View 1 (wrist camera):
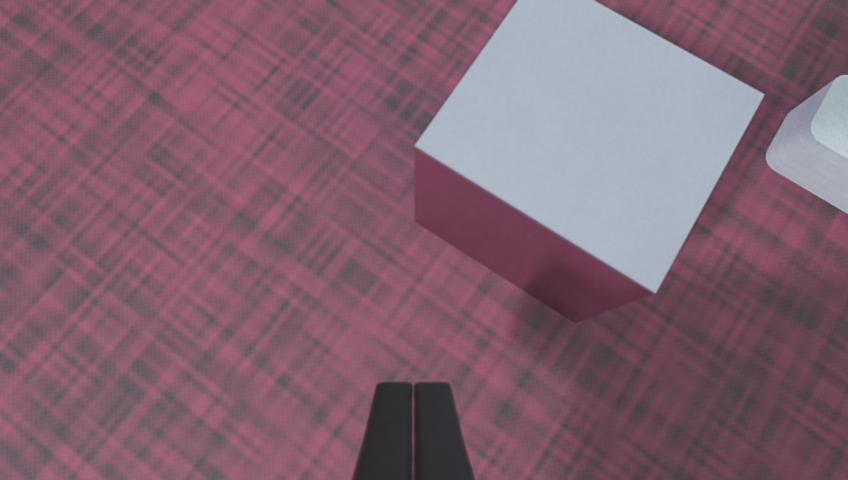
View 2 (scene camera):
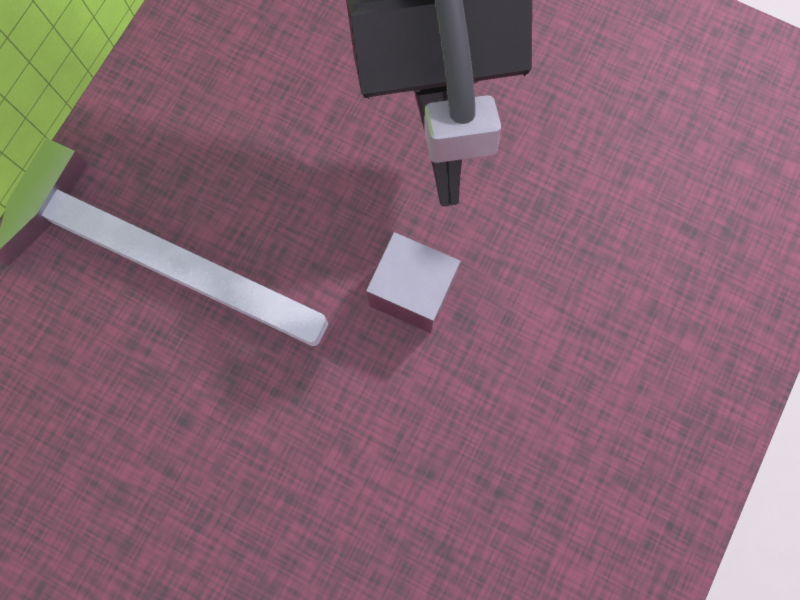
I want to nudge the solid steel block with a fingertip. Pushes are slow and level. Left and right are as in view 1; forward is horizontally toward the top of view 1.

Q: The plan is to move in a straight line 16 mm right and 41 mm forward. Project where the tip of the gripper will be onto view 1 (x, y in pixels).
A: [496, 179]

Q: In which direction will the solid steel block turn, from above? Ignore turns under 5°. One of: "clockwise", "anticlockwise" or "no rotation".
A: clockwise
